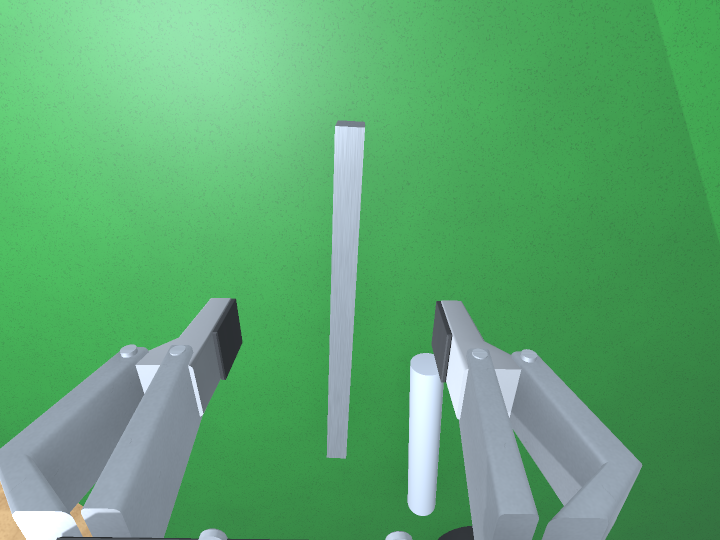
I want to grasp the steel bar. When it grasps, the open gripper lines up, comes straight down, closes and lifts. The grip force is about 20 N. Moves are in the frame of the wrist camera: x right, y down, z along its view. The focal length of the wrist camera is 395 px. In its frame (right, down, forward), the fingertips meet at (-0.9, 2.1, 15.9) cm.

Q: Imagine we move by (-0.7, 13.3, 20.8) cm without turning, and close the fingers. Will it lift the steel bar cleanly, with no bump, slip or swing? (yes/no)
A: no

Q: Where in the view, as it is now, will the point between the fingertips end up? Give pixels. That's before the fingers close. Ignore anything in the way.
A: (341, 435)
